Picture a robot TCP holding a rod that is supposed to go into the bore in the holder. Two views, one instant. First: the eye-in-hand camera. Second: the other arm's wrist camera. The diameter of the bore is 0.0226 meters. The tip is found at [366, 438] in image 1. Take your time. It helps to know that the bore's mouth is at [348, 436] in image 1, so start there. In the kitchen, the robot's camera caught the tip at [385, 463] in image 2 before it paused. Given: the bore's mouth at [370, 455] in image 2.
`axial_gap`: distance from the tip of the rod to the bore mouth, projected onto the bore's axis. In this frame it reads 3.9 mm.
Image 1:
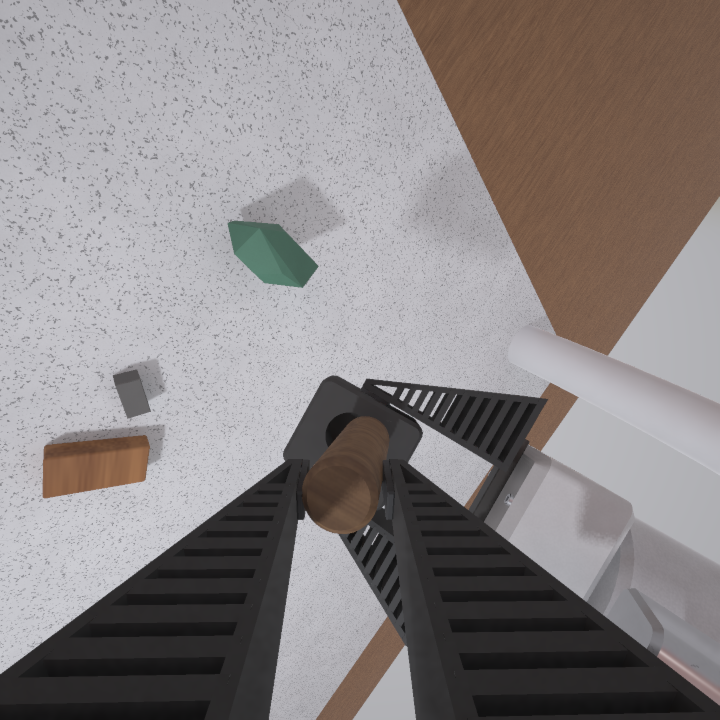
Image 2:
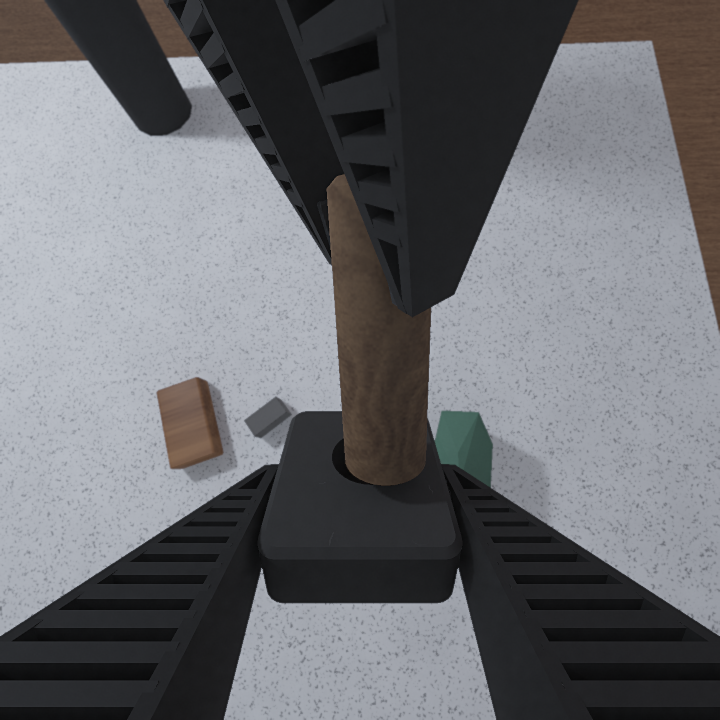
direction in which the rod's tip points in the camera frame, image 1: [0.13, -0.01, 0.99]
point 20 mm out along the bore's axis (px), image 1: [345, 447]
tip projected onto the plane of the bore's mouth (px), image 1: [366, 436]
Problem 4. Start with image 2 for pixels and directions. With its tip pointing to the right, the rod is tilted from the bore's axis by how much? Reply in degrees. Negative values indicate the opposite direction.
+3
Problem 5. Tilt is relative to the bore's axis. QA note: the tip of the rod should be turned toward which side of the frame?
Left
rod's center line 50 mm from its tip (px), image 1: [349, 474]
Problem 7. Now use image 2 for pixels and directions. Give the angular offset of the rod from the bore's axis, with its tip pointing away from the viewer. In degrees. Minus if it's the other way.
-5
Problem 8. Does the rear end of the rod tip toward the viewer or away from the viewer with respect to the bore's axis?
away
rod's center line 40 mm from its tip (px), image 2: [382, 321]
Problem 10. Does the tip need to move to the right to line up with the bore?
no
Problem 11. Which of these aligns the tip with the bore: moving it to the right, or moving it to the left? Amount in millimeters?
left, 4.3 mm
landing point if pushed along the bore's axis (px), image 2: [384, 473]
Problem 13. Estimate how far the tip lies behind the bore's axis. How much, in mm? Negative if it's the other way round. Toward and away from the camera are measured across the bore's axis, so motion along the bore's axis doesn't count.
-7.1
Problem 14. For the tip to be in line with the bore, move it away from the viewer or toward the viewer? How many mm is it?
away, 7.1 mm
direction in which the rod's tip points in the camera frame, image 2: [0.04, 0.92, 0.38]
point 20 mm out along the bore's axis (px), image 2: [371, 398]
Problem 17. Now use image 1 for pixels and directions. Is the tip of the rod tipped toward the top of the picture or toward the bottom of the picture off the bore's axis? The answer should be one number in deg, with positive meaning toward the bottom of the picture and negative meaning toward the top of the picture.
0
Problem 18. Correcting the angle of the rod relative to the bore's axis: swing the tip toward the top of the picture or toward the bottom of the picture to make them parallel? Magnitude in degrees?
0 degrees
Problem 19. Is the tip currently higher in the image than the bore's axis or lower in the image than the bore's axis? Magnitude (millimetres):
lower, 0.2 mm
